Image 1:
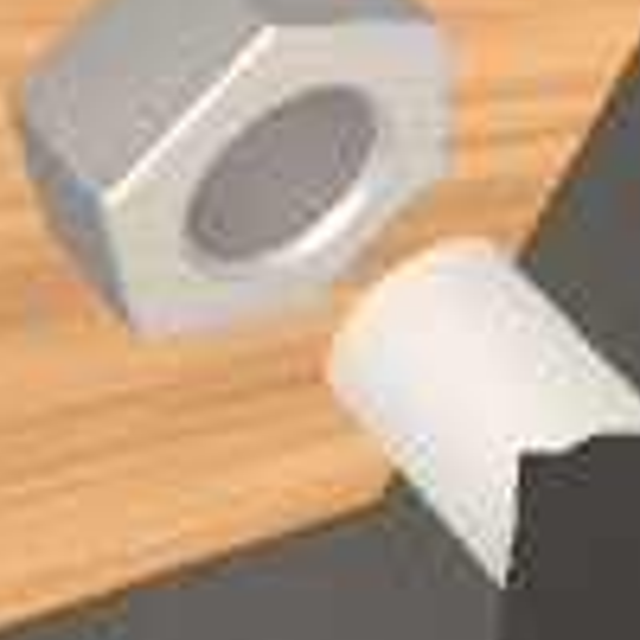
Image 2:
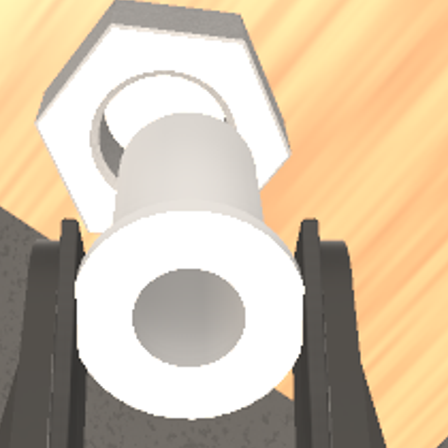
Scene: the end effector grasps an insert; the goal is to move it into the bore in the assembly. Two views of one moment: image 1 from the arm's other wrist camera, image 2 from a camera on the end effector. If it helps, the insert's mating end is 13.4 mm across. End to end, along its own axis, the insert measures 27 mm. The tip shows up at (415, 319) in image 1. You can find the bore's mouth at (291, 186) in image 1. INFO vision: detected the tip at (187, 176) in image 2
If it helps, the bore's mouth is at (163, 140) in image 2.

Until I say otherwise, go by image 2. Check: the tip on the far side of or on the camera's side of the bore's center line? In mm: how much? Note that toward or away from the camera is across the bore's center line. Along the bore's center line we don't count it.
0.8 mm to the camera's side
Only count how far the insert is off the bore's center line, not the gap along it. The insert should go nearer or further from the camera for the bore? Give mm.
Further, 0.8 mm.
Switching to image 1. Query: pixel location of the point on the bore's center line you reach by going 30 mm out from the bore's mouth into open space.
(602, 526)
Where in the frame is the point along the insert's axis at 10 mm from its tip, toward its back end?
(517, 431)
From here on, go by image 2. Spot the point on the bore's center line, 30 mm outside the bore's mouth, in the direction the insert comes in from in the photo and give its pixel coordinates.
(159, 273)
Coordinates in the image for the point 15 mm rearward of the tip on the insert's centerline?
(188, 246)
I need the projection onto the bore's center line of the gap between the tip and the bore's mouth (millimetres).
11.3
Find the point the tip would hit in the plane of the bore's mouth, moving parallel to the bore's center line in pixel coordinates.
(187, 134)
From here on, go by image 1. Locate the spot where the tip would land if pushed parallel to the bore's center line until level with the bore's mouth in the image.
(308, 201)
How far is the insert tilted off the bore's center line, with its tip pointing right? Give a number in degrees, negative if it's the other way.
0
